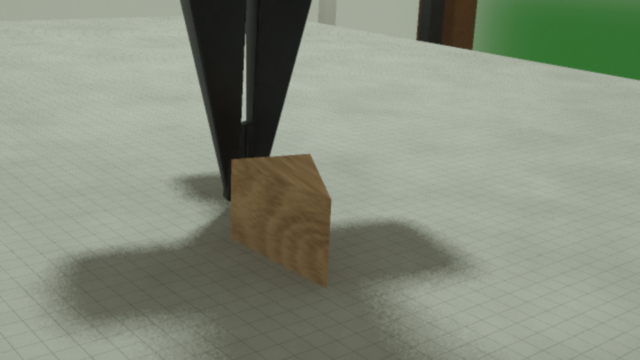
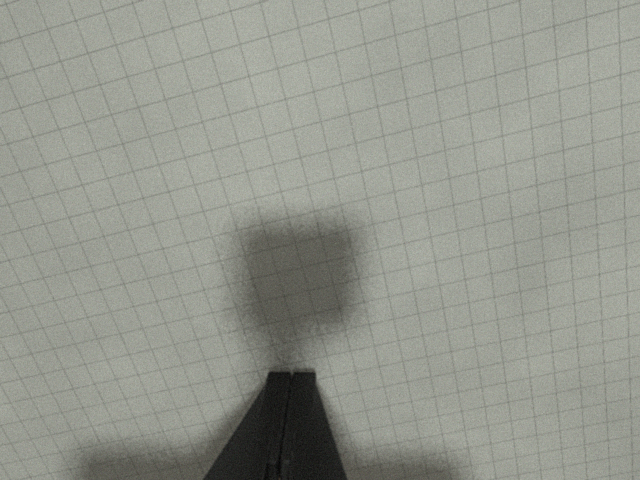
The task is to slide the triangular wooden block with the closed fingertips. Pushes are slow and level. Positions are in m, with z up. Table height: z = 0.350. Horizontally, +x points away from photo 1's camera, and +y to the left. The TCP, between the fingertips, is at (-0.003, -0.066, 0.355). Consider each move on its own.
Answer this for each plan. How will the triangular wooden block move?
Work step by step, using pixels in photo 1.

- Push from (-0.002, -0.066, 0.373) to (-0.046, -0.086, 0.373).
Center of mass: (287, 210)
Path: (242, 157) to (283, 189)
The line of the push goes through the center of mass.
That leaves almost no lever to turn it.
Answer: It slides along with almost no turn.

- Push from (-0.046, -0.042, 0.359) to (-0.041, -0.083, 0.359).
Center of mass: (287, 210)
Path: (170, 218) to (274, 218)
Looking along the push, its line passes 0.010 m left of the center of mass.
Pushing on the left turns it clockwise.
Answer: It slides, and turns clockwise by about 50° (seen from above).
